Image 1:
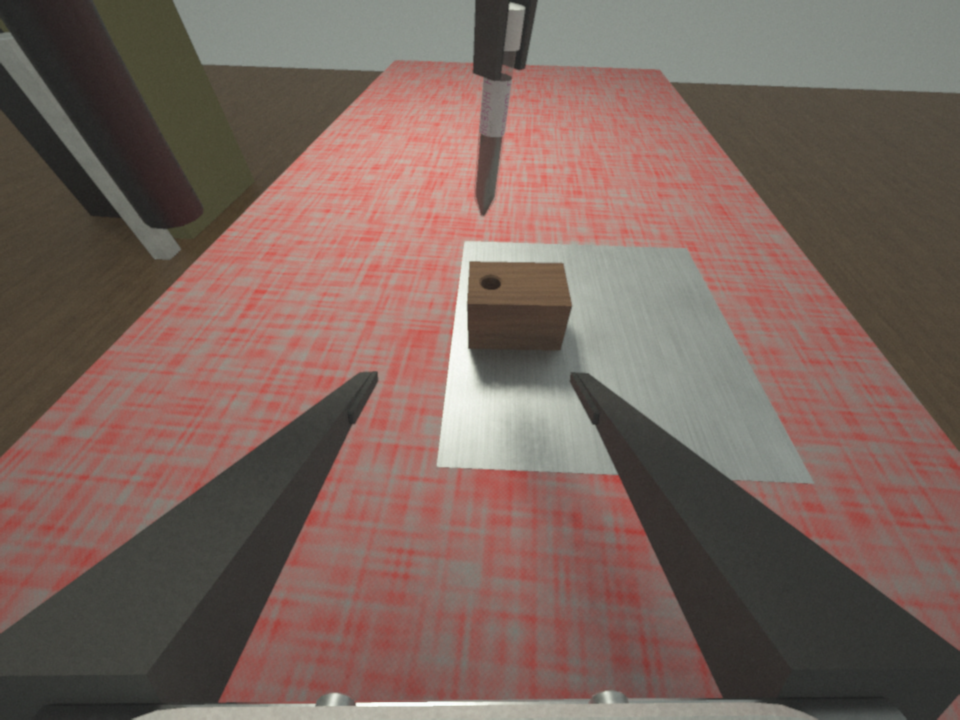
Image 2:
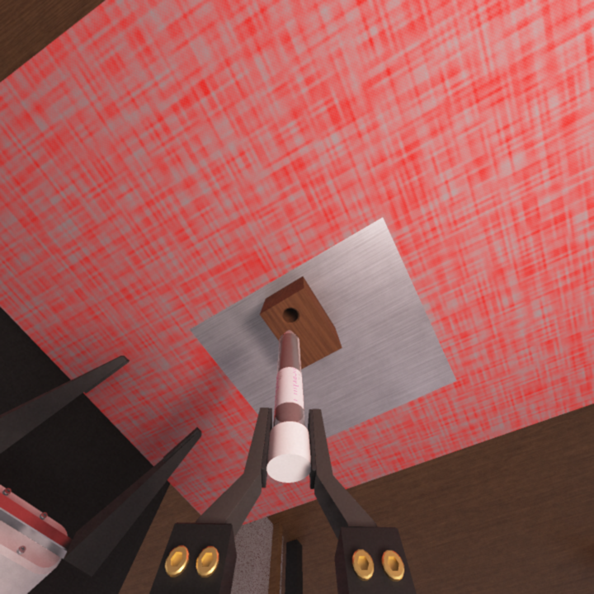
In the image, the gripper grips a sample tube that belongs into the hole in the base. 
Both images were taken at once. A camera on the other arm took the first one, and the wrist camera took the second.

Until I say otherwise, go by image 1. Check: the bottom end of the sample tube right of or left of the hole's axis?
Left

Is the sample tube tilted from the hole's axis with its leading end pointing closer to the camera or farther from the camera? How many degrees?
Farther, 1.1°

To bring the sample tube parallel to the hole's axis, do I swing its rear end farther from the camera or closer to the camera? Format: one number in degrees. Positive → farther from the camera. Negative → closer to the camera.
1.1

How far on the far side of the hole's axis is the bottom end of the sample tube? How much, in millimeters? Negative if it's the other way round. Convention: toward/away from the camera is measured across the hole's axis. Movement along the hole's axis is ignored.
4.7

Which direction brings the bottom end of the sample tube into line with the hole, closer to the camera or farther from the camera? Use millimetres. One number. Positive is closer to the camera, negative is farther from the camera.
4.7

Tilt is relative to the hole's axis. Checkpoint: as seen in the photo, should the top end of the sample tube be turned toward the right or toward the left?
left

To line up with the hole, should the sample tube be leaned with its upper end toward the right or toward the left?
Its upper end should be leaned toward the left.
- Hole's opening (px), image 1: (490, 282)
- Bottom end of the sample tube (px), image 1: (482, 215)
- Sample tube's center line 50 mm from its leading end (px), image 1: (491, 131)
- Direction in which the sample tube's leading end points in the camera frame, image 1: [-0.09, 0.62, 0.78]
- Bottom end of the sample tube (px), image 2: (289, 331)
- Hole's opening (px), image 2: (290, 316)
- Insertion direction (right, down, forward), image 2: [0.00, -0.32, 0.95]
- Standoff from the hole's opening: 50.7 mm
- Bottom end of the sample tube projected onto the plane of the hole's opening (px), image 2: (290, 308)
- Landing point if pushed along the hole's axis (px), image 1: (481, 278)

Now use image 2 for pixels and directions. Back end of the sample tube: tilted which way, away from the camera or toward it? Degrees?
Away from the camera, 4.7°
